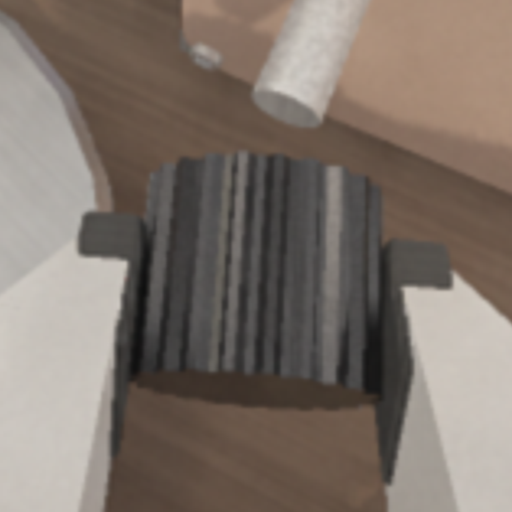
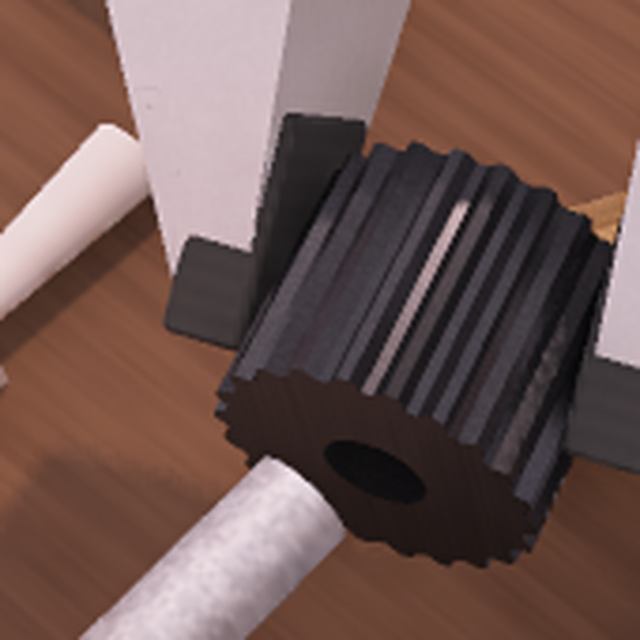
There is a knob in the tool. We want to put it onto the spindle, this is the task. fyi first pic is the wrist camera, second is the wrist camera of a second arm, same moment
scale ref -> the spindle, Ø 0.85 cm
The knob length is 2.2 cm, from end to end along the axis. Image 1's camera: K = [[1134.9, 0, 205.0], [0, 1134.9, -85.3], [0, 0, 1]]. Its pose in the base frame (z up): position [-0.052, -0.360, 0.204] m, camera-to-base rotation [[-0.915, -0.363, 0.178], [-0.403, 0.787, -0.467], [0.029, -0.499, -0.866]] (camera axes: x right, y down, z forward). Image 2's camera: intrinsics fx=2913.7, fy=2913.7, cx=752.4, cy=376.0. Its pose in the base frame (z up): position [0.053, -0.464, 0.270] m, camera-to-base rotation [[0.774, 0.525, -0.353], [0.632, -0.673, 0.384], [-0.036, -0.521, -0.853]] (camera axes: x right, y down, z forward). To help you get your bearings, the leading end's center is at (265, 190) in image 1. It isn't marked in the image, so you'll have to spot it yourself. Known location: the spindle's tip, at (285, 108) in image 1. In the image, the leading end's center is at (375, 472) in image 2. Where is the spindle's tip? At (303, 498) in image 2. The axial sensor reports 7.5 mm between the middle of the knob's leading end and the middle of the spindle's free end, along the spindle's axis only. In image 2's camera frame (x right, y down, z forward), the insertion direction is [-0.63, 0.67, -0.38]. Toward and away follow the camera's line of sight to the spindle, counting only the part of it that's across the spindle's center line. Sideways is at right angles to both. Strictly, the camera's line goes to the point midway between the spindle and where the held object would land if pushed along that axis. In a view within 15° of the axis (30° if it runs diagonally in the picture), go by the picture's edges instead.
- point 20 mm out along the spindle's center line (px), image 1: (217, 269)
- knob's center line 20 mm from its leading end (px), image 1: (255, 369)
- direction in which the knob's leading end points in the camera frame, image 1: [0.08, -0.86, 0.50]
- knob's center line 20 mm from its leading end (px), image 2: (474, 271)
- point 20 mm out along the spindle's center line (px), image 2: (480, 321)
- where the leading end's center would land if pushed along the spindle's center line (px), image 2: (309, 538)
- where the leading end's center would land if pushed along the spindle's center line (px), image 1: (288, 134)

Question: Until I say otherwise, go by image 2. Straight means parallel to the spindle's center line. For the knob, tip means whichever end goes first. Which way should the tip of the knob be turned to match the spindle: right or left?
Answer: Left

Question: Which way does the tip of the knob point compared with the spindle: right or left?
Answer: Right

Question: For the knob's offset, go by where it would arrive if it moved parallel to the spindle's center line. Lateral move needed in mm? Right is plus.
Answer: -2 mm

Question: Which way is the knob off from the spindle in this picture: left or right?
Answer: right

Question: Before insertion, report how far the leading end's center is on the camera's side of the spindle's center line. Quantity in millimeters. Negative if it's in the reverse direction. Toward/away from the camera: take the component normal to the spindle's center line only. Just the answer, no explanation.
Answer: -7

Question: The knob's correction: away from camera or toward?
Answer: Toward the camera.

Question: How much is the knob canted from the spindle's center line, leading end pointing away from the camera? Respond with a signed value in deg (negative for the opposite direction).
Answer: -9
